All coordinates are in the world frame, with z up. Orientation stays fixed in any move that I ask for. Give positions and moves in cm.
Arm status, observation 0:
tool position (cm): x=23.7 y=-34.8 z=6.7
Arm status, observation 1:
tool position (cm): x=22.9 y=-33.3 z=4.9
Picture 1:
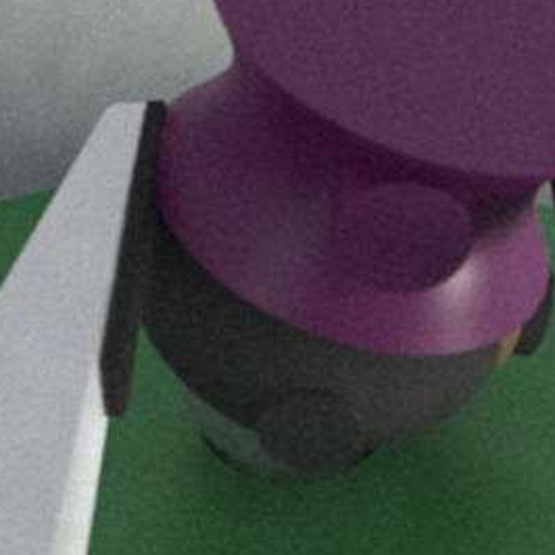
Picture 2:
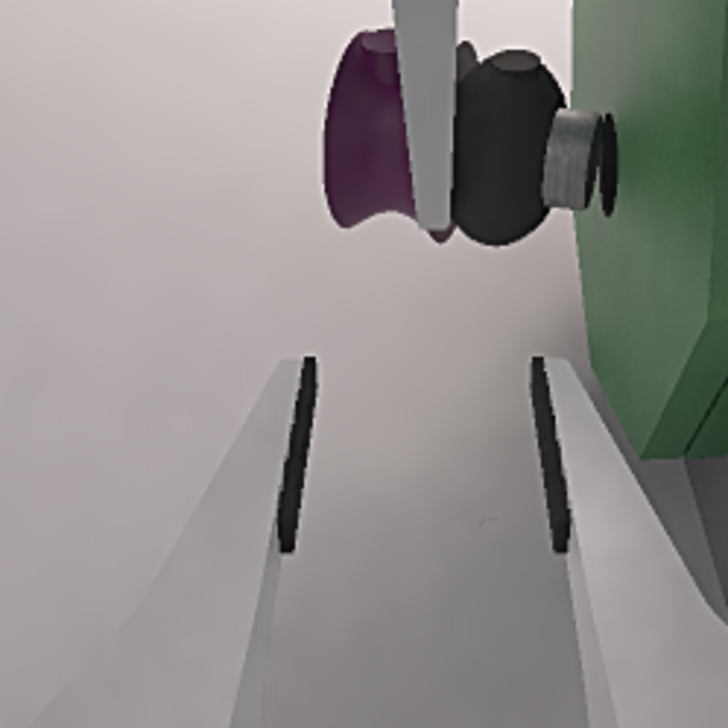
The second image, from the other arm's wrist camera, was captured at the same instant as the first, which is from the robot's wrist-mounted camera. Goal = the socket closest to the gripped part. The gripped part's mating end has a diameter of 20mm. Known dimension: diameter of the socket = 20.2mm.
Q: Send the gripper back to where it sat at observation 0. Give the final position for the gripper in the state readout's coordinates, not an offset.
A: x=23.7 y=-34.8 z=6.7
